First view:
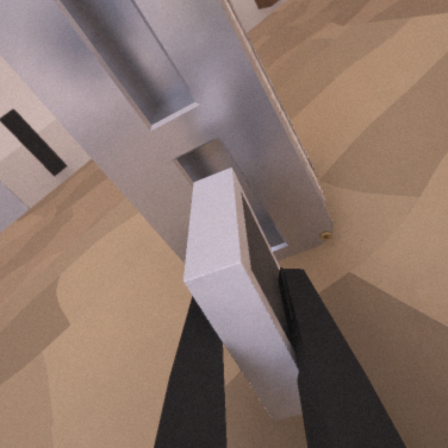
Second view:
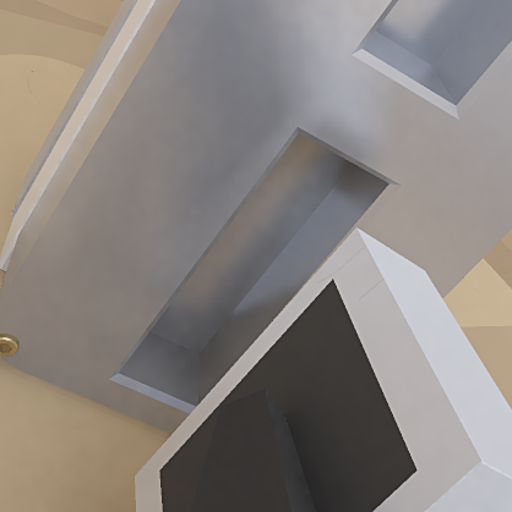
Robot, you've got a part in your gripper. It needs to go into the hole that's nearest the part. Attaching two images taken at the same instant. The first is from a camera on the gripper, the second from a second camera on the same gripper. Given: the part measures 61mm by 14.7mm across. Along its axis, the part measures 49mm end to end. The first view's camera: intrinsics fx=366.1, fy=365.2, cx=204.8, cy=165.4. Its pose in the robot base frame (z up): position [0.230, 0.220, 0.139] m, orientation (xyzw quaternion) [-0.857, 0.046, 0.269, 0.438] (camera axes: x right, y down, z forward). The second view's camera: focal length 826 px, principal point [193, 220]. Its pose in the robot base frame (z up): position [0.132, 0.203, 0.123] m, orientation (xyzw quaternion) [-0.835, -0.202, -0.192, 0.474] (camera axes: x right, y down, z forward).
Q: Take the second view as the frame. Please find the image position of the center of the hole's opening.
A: [243, 290]

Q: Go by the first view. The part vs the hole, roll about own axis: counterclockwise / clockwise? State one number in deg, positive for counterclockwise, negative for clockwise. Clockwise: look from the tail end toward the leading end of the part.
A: -5

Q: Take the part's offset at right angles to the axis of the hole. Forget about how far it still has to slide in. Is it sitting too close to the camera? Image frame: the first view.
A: Yes

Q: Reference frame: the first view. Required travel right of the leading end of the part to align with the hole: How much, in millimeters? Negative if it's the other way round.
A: -3

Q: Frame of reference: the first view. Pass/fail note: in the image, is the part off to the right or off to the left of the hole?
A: Off to the right

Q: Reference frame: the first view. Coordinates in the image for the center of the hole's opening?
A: [235, 206]

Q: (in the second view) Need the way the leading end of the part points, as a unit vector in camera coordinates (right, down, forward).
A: [-0.09, -0.49, 0.87]

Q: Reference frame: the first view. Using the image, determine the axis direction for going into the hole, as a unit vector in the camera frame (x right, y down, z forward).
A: [0.01, -0.55, 0.84]

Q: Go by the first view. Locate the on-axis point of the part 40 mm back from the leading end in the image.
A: [255, 325]

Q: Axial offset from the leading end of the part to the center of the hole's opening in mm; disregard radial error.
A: 23 mm

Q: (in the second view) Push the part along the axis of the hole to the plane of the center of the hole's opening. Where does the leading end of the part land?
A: [262, 293]

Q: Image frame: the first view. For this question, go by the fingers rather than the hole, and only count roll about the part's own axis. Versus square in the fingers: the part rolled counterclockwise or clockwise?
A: counterclockwise

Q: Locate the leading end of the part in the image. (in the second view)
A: [271, 378]

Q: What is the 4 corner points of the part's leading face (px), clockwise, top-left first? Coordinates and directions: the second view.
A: [356, 226], [424, 270], [200, 504], [134, 475]

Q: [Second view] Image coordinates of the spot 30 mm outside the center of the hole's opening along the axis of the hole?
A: [250, 405]

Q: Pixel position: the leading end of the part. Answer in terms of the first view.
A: [245, 238]

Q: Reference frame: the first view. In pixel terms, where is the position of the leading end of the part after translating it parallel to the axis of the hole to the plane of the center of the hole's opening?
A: [241, 200]

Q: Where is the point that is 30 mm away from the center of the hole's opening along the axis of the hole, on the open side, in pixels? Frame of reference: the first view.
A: [239, 257]

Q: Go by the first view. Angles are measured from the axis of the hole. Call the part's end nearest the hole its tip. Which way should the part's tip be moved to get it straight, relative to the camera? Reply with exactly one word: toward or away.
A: toward

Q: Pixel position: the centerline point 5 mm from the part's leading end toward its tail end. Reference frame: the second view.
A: [276, 398]
